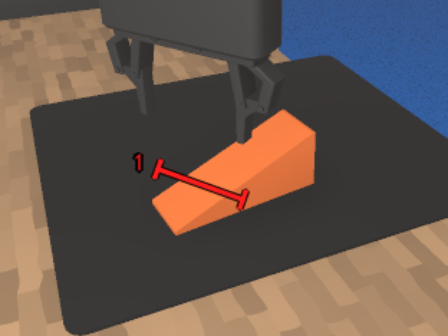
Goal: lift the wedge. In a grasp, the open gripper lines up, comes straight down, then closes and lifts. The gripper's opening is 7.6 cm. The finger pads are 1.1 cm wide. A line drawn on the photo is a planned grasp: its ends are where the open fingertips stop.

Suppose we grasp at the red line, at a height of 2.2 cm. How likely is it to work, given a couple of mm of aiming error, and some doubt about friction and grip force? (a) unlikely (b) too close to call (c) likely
a
